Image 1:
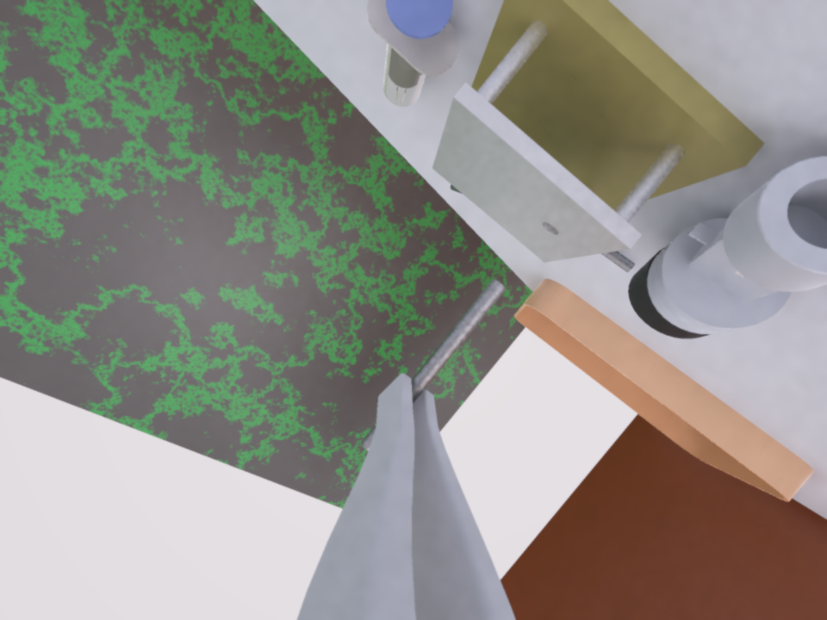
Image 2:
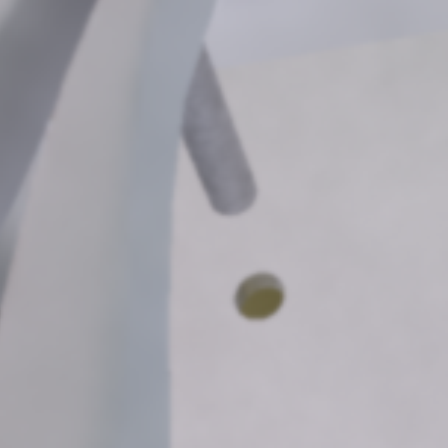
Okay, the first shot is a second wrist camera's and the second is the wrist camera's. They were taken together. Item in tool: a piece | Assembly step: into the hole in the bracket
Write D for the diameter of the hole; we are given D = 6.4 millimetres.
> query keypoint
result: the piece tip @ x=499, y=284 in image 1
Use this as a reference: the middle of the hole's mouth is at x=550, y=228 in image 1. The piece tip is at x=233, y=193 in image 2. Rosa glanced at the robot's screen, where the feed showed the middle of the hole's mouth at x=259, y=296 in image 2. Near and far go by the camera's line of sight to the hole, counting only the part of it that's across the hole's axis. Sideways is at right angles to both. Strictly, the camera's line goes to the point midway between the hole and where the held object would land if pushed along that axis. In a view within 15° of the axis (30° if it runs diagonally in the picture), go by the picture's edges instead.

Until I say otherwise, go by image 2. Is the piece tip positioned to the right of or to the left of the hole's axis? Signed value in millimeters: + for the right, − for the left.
+1.6

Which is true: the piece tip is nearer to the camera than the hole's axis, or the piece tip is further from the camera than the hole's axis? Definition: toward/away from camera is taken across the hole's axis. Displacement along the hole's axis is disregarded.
further

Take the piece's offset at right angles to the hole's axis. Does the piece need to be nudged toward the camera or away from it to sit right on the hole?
Toward it
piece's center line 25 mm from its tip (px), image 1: x=452, y=342
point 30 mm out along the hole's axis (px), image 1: x=492, y=299
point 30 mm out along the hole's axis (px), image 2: x=214, y=187
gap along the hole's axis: 24.3 mm
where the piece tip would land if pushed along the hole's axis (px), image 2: x=267, y=280
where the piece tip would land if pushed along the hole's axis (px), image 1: x=545, y=227

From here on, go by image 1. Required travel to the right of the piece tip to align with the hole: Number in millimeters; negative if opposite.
+1.5

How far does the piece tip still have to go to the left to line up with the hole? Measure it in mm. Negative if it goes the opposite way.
-1.5

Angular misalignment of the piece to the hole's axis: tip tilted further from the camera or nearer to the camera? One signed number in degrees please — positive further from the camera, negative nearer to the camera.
0
